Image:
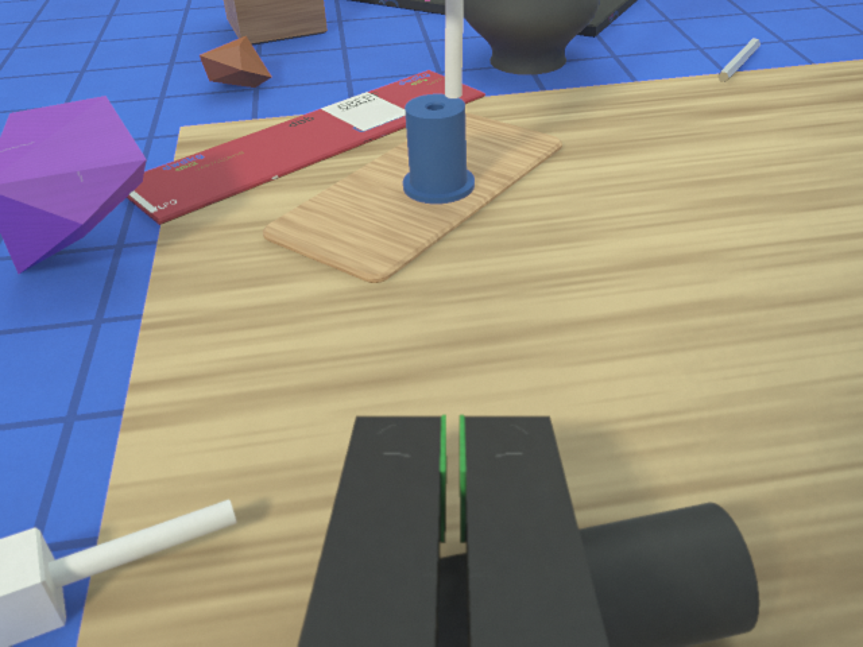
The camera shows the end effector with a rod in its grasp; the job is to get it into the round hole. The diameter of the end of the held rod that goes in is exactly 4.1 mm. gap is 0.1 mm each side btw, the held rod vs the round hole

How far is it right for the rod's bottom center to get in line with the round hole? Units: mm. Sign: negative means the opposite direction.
-4.7

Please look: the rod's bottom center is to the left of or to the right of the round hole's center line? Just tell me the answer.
right

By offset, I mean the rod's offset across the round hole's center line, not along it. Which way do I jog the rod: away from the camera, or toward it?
away

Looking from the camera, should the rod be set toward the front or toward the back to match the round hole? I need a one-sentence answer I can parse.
It should be set toward the back.

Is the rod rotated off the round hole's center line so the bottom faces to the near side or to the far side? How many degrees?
far side, 1°

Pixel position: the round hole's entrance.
(435, 106)

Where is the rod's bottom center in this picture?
(453, 94)

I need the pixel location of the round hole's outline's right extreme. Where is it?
(443, 105)

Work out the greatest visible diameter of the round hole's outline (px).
17 px

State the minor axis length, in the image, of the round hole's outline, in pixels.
7 px

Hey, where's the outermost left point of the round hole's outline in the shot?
(426, 106)

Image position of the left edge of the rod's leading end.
(444, 94)

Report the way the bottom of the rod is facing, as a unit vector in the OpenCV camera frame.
[-0.01, 0.78, 0.63]

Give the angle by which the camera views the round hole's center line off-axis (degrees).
67°

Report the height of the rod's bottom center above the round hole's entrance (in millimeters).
5.4 mm

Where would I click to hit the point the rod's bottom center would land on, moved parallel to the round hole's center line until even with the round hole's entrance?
(453, 115)

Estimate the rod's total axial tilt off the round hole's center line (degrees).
3°
